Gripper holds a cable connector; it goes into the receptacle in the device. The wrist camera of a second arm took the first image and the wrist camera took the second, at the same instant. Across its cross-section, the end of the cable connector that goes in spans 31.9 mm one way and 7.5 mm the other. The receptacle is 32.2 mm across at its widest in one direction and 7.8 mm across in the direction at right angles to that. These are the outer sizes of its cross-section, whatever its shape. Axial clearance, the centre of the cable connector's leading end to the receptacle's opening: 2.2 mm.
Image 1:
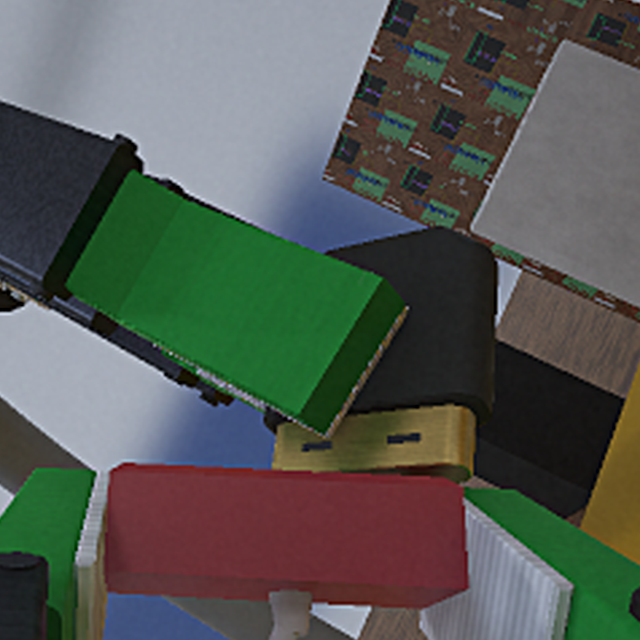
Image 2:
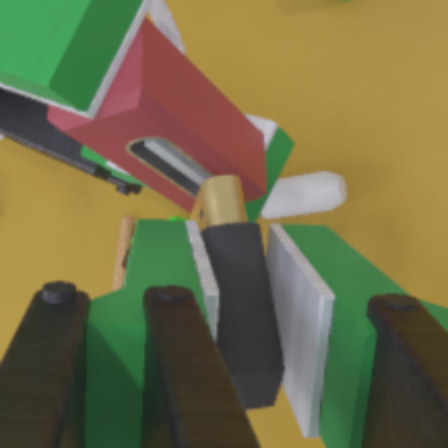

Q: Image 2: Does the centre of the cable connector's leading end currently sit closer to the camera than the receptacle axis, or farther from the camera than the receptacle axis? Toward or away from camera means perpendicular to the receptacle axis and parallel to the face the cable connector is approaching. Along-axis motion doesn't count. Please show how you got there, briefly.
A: Image 2: leading end at (211, 201), receptacle at (183, 172)
Image 1: leading end at (365, 479), receptacle at (291, 489)
Let g be the gap along the axis, d the offset away from image 2's camera, and s the offset to the right in image 2
s ≈ 5.7 mm
In image 2 it looks 6.1 mm out along the axis: 0.91 g + 0.42 d - 0.01 s = 6.1
In image 1 it looks 11.4 mm across the axis (right is positive): 0.95 d + 0.32 s = 11.4
Solving: g = 2.1 mm, d = 10.1 mm
Answer: Farther
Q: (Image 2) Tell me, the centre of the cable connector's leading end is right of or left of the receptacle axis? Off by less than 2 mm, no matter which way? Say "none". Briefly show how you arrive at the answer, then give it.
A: Leading end at (211, 201), receptacle at (183, 172)
Gap along the axis ≈ 2.2 mm
Pushed straight in, it lands at (211, 192)
Its miss has a component of 27.8 px right
Scale that way ≈ 4.83 px/mm
Offset = 27.8 / 4.83 = 5.8 mm
Answer: Right
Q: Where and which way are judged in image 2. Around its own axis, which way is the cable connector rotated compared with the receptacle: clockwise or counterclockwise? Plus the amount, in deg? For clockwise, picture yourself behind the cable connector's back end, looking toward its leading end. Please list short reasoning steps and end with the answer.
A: Across its leading end, its midline runs from (194, 203) to (229, 199)
Matched to the receptacle, that would run from (196, 206) to (227, 196)
So it's rolled about 35° clockwise
Answer: 35° clockwise
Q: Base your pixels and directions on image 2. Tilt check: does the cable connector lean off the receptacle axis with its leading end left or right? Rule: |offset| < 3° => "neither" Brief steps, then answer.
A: Leading end at (211, 201)
30 mm back along its center line: (234, 341)
If it were straight, that would be at (213, 340)
The difference has a component of 21.2 px right
At about 5.04 px/mm, that's 21.2 / 5.04 = 4.2 mm
Its back end leans asin(4.2 / 30) = 8° that way, so its leading end points left
Answer: Left
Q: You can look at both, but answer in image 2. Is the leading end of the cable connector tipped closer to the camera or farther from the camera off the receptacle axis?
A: Closer
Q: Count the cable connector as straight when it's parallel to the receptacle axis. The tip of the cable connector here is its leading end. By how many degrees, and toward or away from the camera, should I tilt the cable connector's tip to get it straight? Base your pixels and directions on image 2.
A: 5 degrees, away from the camera.
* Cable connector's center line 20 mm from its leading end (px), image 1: (376, 368)
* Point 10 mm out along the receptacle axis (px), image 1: (291, 429)
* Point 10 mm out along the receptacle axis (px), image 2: (183, 218)
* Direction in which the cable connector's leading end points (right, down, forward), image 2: [-0.12, -0.96, 0.27]
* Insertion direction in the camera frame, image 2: [0.03, -0.94, 0.33]
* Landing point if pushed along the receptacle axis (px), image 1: (365, 492)
